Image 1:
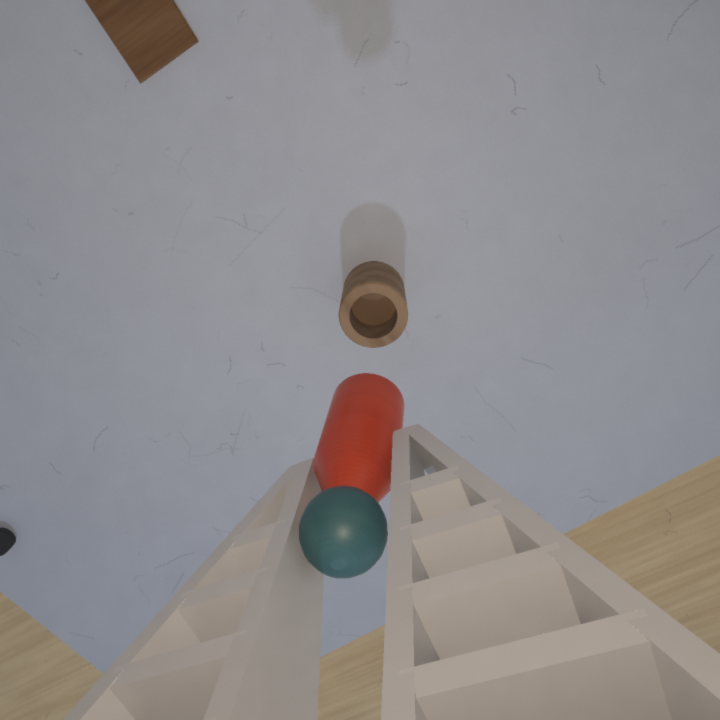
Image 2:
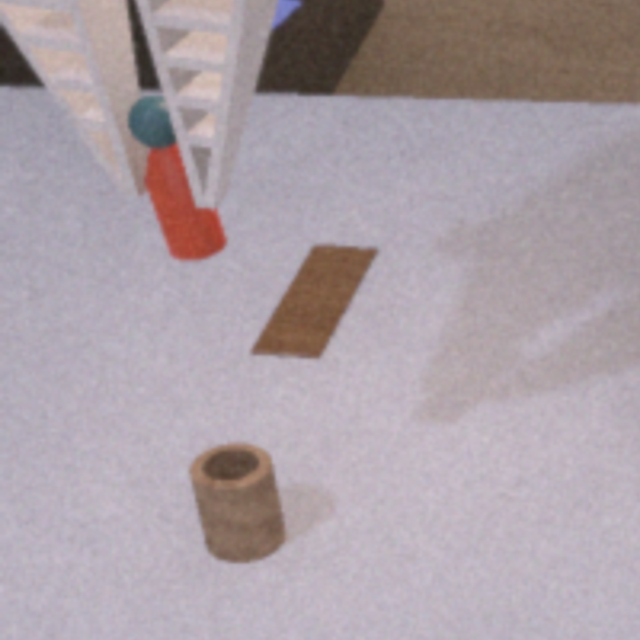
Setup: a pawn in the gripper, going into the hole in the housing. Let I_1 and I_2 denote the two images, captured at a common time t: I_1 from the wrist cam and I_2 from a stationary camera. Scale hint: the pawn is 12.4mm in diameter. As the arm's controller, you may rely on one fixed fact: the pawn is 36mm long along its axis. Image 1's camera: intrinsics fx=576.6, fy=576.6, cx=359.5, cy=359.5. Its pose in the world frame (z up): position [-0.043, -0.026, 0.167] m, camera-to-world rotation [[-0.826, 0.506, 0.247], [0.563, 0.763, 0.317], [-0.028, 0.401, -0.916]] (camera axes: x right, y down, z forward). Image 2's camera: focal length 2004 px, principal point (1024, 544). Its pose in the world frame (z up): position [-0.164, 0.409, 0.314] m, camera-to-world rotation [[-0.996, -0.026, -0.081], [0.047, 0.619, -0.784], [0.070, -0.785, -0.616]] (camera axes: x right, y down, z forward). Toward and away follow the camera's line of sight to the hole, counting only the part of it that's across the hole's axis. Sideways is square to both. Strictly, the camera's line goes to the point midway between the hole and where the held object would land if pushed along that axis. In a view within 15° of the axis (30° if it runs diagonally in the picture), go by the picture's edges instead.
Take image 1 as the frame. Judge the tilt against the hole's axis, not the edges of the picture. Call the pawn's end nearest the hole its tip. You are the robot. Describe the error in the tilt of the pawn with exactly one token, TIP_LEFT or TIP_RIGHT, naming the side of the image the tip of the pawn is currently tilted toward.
TIP_RIGHT
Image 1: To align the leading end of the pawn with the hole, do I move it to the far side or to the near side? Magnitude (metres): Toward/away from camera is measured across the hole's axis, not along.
Far side, 0.0040 m
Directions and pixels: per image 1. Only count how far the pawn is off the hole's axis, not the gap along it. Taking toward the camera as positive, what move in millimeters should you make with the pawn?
-4.0 mm
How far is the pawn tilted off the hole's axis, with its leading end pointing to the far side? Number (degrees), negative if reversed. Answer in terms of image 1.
-4
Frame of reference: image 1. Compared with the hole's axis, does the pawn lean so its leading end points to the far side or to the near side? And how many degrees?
Near side, 4 degrees
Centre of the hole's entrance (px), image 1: (373, 316)
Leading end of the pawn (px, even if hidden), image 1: (368, 403)
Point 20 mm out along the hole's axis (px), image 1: (372, 344)
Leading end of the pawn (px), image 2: (198, 248)
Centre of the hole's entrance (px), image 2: (230, 464)
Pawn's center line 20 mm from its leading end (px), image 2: (171, 167)
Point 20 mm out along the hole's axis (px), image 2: (215, 394)
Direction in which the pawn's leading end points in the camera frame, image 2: [0.04, 0.78, 0.62]
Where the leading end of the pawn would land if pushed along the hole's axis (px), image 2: (242, 456)
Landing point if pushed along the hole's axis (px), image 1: (371, 301)
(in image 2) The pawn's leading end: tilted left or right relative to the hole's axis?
Right
